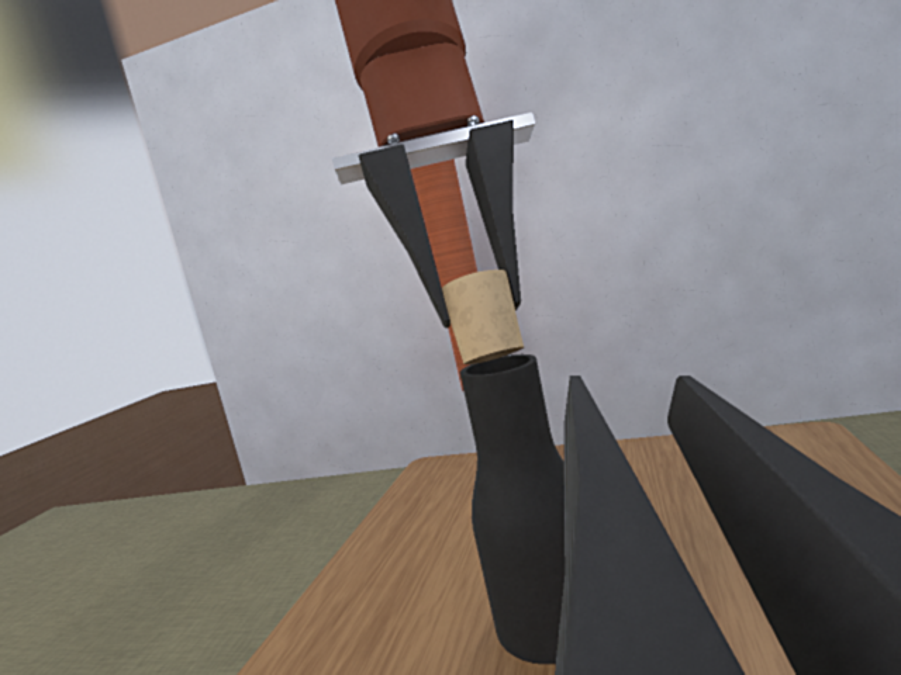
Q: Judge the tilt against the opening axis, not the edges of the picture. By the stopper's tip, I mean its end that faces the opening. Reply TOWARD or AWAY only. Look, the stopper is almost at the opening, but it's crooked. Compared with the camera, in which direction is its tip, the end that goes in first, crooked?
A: TOWARD
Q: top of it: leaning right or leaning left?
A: left
